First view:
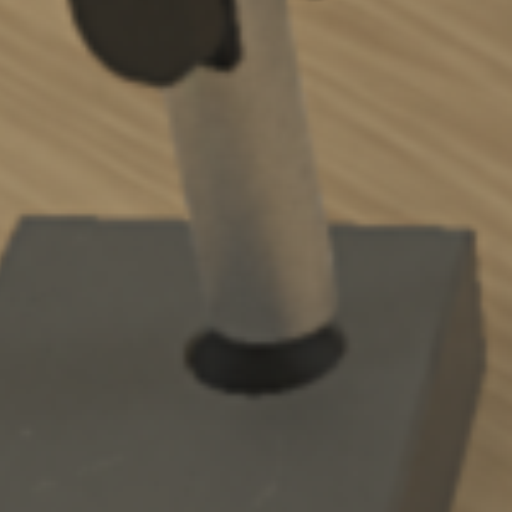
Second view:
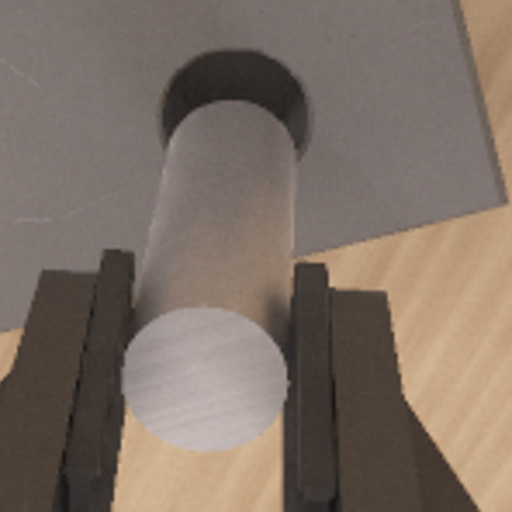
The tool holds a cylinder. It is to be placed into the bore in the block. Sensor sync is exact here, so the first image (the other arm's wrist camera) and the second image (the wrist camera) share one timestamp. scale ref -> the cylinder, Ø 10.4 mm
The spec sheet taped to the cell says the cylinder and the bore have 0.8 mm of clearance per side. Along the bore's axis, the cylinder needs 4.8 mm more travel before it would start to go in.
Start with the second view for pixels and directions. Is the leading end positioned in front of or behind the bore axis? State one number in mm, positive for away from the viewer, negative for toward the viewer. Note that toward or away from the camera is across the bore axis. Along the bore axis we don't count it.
1.5
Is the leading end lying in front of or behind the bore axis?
behind
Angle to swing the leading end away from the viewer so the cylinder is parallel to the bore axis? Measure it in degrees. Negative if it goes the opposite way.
-2
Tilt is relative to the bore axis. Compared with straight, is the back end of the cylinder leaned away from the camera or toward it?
Toward the camera
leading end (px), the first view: (273, 305)
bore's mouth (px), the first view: (265, 349)
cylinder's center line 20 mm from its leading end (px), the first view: (233, 92)
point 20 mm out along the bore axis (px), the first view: (234, 140)
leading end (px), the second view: (231, 161)
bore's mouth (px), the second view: (235, 120)
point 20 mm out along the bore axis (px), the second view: (226, 230)
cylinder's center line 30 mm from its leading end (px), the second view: (209, 339)
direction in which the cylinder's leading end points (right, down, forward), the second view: [0.13, -0.48, 0.87]
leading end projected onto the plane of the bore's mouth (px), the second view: (233, 137)
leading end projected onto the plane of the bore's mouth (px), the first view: (280, 353)
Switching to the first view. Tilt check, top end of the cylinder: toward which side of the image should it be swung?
Right
